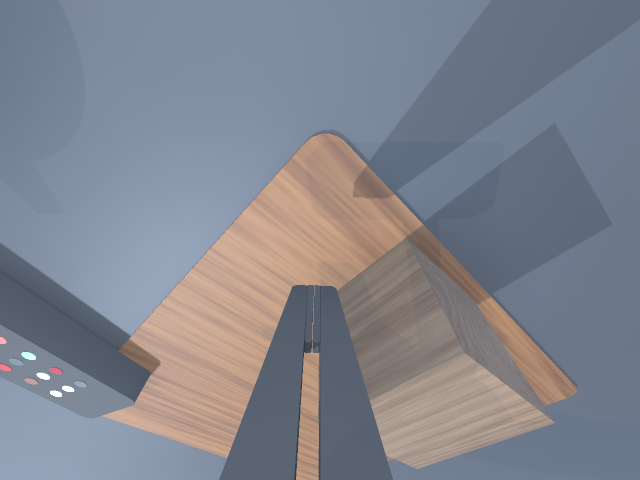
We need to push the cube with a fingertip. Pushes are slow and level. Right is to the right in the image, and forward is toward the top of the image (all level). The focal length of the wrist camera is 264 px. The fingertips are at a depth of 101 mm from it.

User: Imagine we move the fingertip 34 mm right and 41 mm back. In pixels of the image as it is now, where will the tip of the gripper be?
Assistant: [388, 355]

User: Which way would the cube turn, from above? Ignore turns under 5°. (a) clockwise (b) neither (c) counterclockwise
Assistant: c
